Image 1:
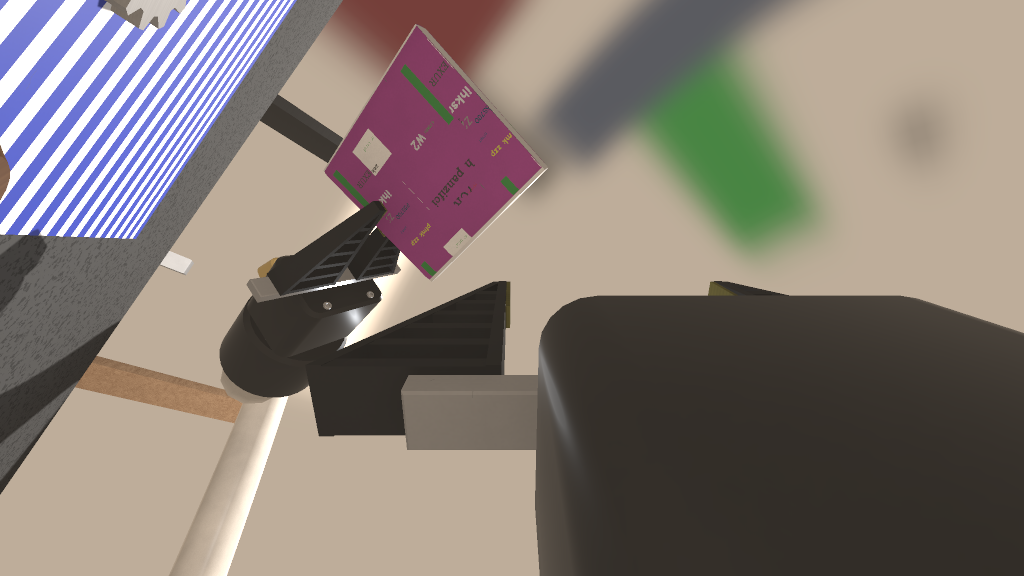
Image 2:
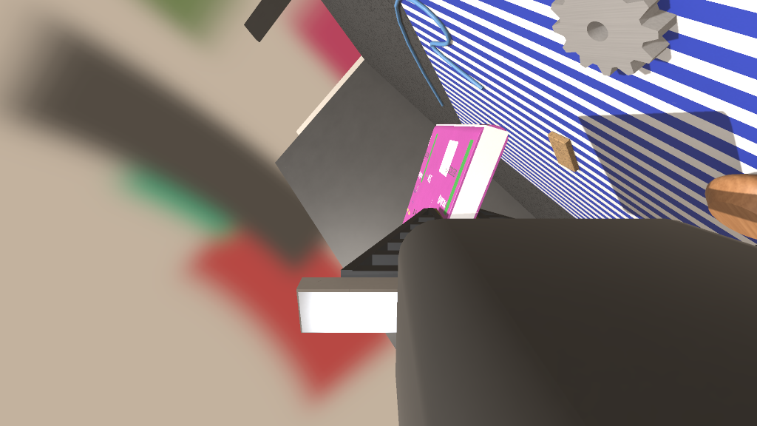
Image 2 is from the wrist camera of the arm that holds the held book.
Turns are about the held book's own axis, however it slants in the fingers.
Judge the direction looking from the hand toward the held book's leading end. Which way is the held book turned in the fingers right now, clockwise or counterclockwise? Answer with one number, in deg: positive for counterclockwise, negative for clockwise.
-15.7
